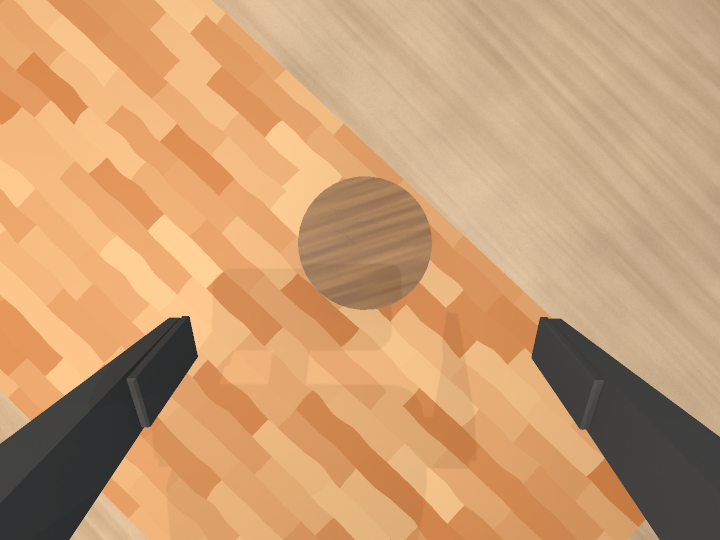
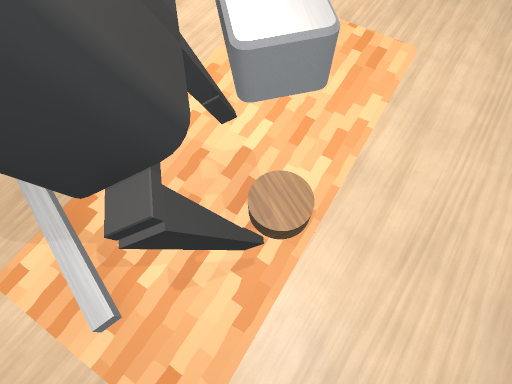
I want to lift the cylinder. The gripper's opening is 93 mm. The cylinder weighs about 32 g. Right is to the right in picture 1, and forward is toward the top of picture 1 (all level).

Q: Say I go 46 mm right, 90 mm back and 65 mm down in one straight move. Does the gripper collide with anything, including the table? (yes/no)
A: no
